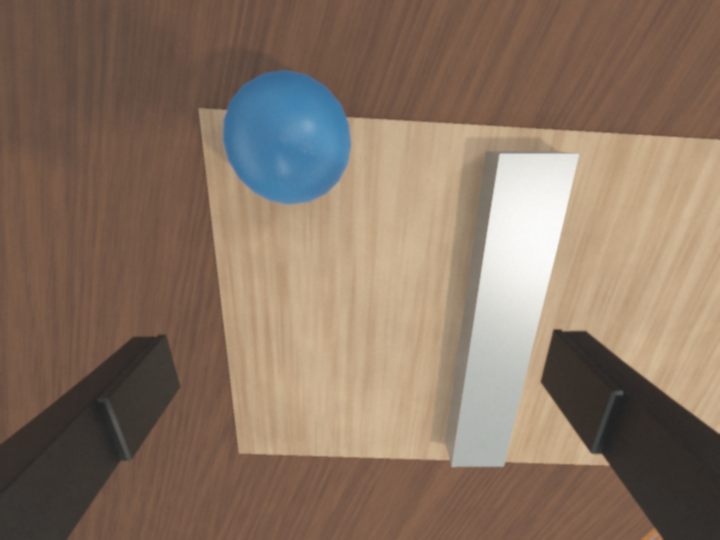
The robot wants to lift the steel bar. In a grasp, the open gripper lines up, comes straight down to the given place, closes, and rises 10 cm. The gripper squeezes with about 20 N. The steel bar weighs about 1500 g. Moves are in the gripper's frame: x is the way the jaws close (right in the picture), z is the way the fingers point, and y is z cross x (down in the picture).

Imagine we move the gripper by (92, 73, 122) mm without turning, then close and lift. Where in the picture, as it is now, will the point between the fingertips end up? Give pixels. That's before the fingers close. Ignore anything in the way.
(493, 331)

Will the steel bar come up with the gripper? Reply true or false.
true
